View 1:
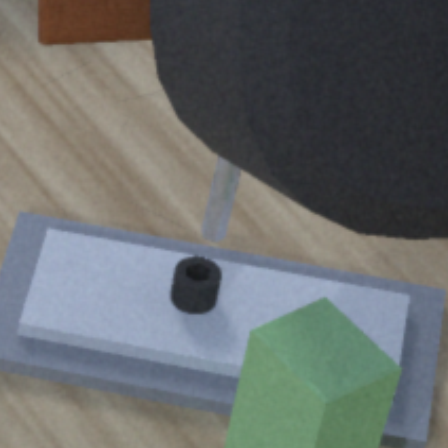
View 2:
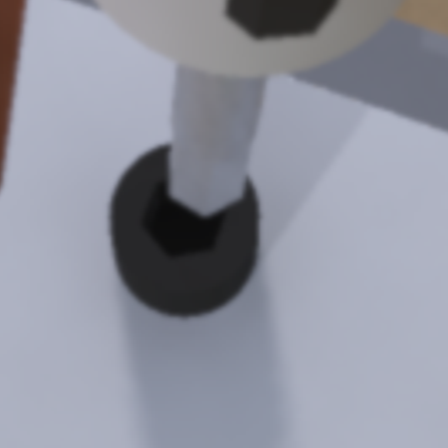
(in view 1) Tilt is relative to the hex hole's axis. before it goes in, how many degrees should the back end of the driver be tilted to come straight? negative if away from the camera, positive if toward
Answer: +3.2°
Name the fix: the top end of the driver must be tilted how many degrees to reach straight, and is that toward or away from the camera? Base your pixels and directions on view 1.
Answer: 3.2 degrees toward the camera
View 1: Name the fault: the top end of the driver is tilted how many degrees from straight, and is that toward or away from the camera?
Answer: 3.2 degrees away from the camera
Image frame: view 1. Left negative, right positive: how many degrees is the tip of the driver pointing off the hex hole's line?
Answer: -2.0°
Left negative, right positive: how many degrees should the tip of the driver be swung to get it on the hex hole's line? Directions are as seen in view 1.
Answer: 2.0°
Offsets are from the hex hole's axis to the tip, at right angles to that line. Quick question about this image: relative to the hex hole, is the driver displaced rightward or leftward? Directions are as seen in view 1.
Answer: It's displaced rightward.
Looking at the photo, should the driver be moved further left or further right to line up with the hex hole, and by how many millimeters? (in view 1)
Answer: Further left, 1 mm
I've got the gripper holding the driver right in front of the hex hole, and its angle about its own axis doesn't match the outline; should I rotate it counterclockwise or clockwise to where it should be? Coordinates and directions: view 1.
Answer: Rotate it 18.9° clockwise.
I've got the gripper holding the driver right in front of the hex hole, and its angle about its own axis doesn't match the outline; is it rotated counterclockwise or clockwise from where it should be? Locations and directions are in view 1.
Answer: It's rotated 18.9° counterclockwise from where it should be.
